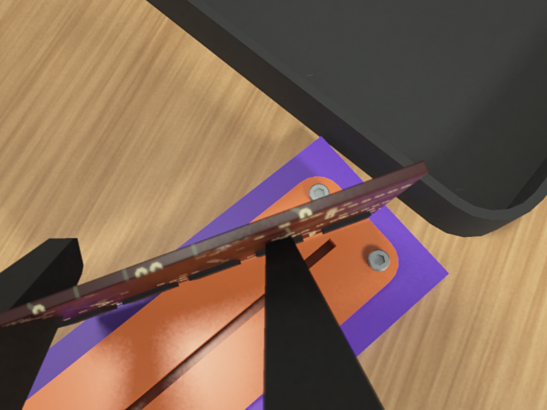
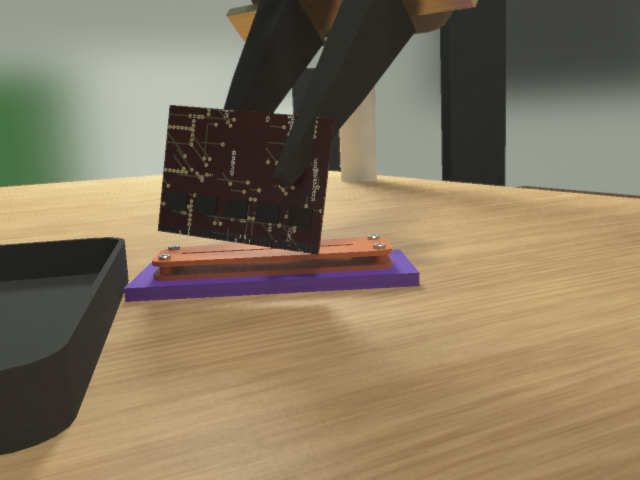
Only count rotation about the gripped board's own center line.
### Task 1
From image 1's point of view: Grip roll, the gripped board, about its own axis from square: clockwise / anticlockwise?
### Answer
Anticlockwise

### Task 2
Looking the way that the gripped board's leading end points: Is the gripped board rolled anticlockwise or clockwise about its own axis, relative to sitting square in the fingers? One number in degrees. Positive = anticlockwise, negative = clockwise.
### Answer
19

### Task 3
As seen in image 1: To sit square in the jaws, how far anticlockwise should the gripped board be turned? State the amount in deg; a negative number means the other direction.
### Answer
-19
